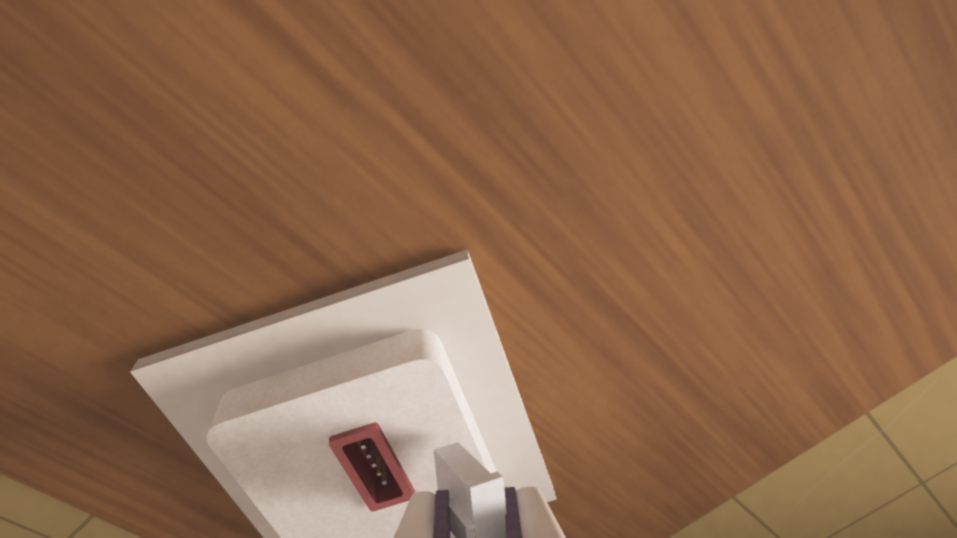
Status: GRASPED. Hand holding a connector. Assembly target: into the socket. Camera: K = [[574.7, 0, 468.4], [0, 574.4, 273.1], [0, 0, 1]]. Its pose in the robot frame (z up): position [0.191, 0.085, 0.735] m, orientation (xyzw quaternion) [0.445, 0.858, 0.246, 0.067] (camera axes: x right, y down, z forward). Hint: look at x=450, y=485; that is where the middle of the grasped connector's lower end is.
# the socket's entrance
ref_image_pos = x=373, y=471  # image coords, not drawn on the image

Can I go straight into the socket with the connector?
No. Swing the connector's tail end 19 degrees to the left and 21 degrees away from the viewer, pivoting on its leading end. Twist it 18 degrees anticlockwise, as seen from its tail end. Shift the connector 13.5 mm to the left. Then push it straight in.
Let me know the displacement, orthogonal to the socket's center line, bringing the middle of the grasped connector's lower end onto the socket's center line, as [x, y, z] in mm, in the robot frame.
[7.8, -11.0, 0.0]
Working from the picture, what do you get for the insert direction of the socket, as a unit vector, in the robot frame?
[0.00, 0.00, -1.00]
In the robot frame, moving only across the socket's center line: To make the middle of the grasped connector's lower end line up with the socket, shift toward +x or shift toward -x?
+x
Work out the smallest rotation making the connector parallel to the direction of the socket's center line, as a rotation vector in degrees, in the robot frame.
[5, 27, 0]
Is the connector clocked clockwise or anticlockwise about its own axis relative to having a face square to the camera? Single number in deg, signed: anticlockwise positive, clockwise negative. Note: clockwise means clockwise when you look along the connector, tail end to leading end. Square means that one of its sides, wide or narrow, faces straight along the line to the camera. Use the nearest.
-31
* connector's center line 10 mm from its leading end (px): x=474, y=513
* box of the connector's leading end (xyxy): [432, 440, 466, 529]
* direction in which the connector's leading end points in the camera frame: [-0.43, -0.13, 0.90]
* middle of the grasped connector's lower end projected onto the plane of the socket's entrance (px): x=448, y=467
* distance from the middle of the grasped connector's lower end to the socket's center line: 13.5 mm
